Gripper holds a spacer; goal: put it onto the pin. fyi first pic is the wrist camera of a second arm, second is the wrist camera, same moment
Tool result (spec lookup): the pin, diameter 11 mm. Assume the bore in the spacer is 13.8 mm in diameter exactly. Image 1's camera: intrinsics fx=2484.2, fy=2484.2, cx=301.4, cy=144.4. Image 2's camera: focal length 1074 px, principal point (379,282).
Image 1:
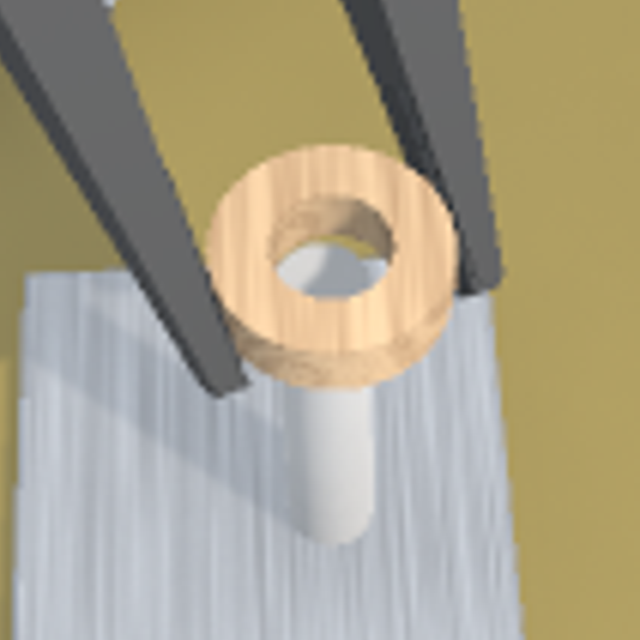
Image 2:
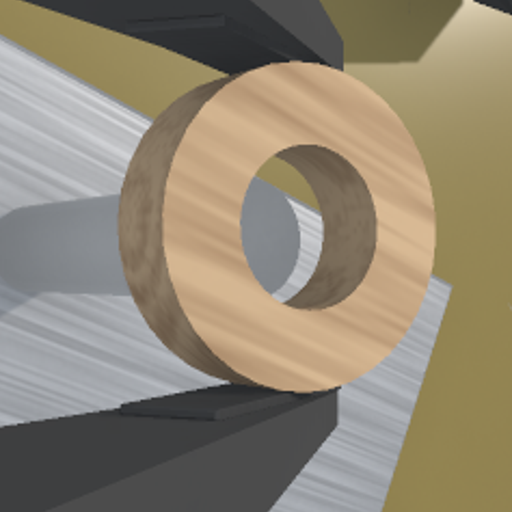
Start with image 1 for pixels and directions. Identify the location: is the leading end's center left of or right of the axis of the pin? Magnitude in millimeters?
1.1 mm right

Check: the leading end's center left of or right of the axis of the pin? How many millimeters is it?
1.1 mm right

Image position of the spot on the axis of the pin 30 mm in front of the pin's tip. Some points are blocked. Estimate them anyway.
(316,123)

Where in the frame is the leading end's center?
(332,286)

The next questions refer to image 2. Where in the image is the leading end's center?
(259,230)

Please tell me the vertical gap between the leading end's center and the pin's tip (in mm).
0.2

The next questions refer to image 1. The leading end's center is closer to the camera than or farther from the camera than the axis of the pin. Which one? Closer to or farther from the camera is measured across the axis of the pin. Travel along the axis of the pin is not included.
closer

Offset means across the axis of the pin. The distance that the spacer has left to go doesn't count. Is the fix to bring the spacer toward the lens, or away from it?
Away from the lens, 0.6 mm.

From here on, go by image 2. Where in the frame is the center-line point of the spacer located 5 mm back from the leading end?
(290,228)

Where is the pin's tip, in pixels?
(248,239)

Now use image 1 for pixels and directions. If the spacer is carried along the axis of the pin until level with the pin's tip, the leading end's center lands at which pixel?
(332,287)

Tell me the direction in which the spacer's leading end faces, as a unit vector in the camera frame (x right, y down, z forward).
[0.02, 0.59, 0.81]

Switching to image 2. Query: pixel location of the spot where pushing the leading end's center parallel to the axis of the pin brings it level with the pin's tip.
(258,230)

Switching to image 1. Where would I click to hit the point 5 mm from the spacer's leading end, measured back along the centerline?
(331,262)

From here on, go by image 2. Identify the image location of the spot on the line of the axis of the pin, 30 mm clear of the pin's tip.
(482,228)

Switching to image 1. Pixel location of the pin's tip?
(322,283)

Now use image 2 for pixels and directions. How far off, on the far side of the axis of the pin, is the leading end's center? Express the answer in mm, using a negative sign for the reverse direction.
1.0
